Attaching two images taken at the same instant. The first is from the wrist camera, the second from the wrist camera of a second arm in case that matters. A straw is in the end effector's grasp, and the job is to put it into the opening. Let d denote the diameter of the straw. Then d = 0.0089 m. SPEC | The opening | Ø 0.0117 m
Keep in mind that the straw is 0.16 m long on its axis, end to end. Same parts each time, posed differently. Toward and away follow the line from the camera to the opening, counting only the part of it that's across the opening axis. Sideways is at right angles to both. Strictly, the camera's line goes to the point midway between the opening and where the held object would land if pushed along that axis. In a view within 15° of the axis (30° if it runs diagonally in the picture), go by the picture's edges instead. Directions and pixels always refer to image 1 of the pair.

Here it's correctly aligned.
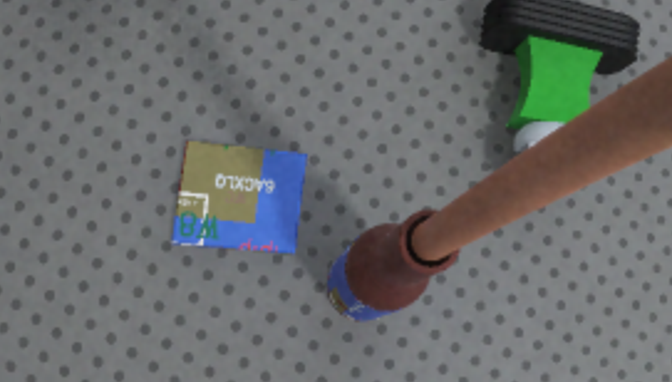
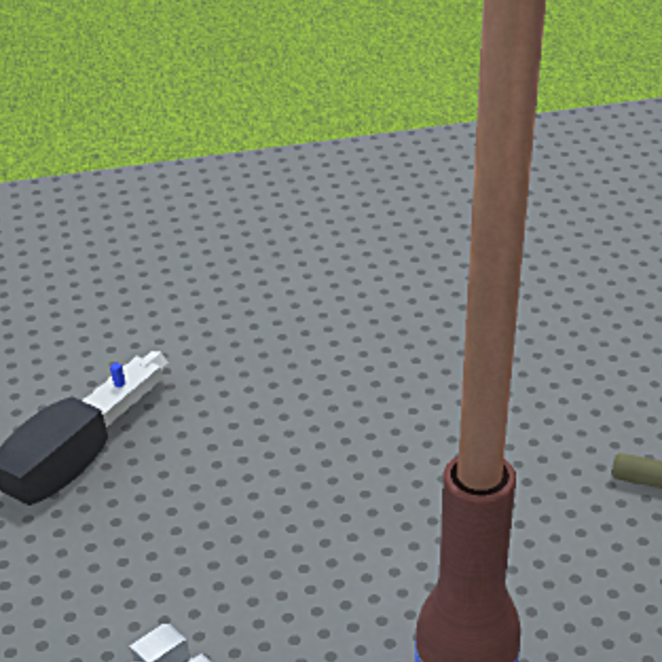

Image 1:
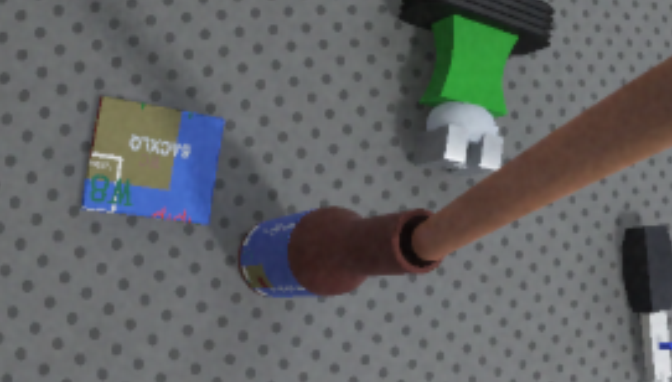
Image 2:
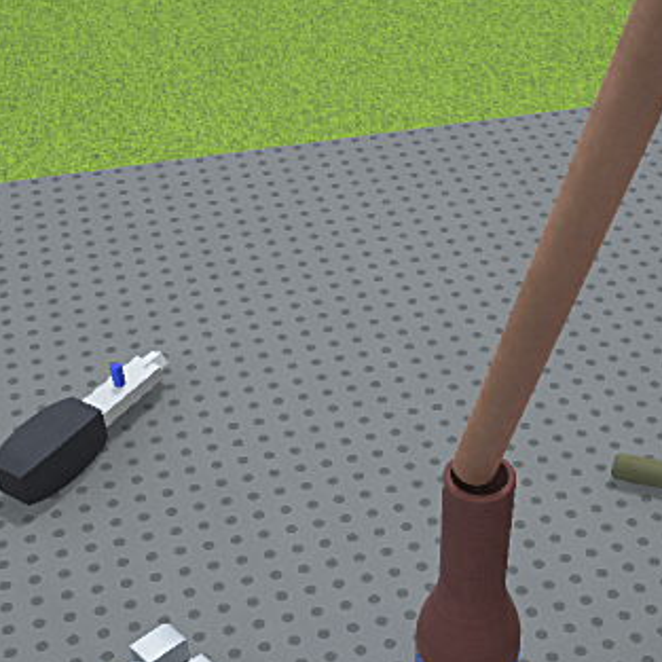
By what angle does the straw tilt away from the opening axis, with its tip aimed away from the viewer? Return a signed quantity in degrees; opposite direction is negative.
16
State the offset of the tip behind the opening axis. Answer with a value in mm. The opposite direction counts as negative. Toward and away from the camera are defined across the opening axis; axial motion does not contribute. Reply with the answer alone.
1.5
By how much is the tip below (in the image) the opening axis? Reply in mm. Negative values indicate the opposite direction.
0.2
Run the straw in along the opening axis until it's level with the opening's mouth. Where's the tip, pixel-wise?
(427, 241)
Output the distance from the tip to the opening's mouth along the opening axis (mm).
1.5

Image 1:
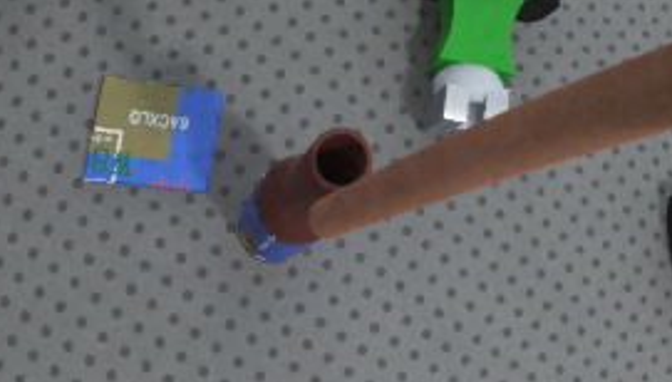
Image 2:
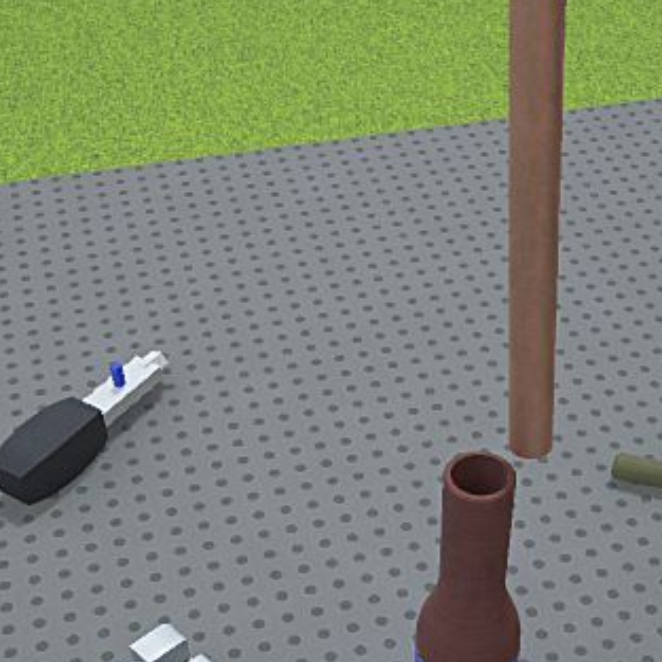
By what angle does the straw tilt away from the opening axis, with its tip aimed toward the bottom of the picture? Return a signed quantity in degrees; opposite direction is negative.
-1
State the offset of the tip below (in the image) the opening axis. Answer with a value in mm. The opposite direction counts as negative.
13.0
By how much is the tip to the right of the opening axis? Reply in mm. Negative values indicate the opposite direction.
-2.5
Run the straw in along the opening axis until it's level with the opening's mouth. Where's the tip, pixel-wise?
(326, 218)
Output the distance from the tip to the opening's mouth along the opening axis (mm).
0.6

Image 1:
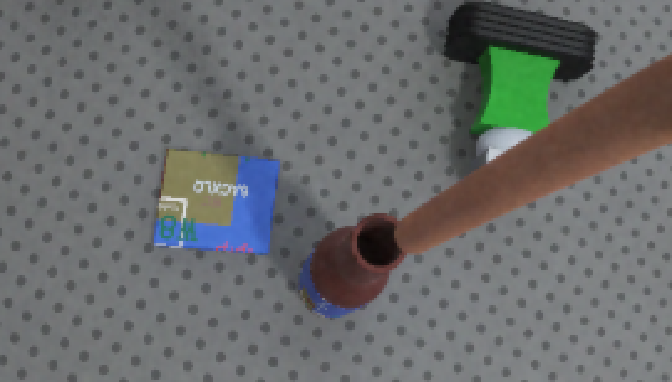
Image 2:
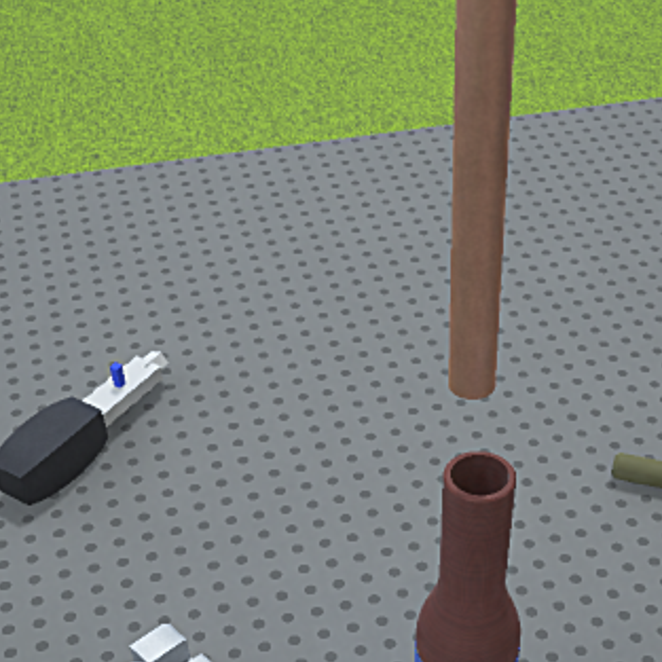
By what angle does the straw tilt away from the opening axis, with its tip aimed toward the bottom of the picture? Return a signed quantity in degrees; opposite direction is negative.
-1
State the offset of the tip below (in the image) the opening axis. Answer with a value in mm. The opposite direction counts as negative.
0.9
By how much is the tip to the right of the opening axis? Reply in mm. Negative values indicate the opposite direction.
4.1
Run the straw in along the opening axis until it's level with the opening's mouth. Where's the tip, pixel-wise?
(396, 247)
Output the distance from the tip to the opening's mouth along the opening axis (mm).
20.0

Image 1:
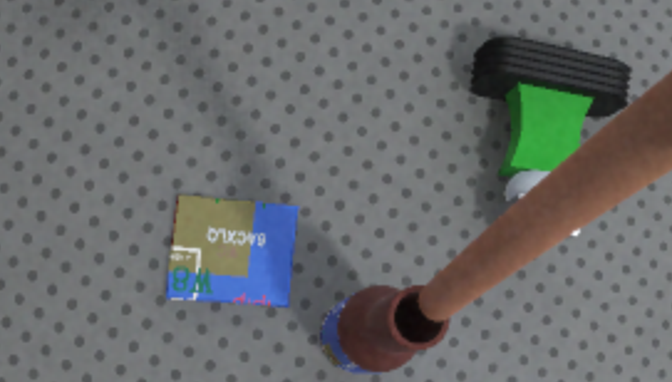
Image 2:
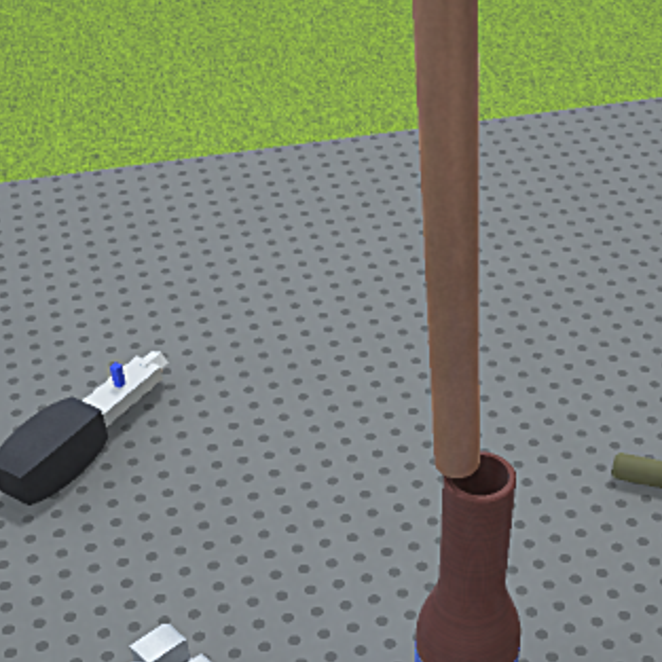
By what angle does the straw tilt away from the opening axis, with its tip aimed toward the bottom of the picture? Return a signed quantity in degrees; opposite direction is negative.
6
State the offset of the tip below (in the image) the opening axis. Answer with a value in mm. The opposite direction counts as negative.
-3.4
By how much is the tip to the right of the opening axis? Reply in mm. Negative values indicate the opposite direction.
3.2
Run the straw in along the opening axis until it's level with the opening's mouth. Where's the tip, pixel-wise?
(433, 302)
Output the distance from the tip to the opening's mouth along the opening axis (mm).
4.0

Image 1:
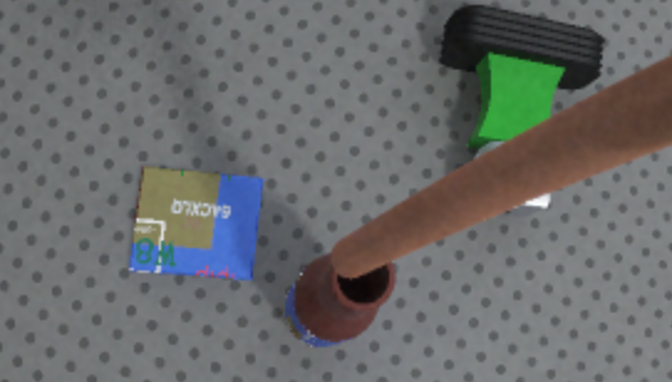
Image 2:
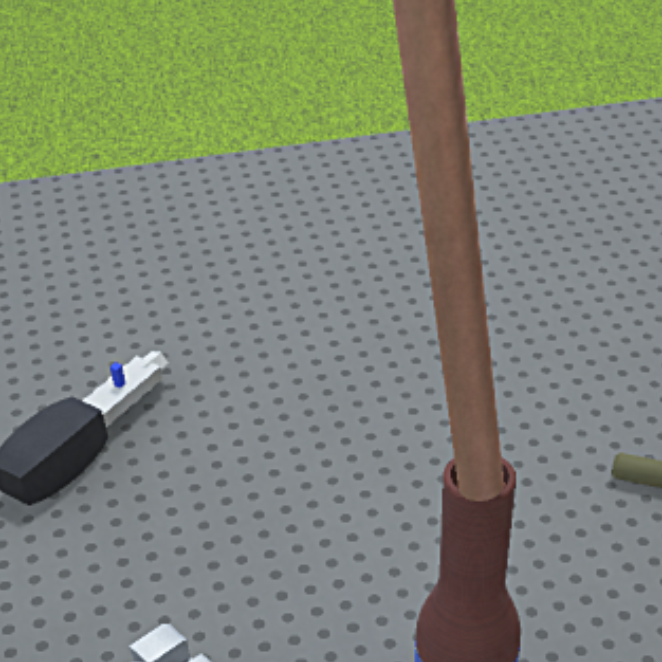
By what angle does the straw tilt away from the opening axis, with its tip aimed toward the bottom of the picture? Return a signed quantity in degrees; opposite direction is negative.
2
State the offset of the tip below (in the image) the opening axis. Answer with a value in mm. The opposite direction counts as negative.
-3.8
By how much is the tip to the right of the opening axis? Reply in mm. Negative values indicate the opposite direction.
-3.4
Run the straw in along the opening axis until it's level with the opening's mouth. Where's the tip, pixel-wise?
(348, 259)
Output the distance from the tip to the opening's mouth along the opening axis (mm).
2.0
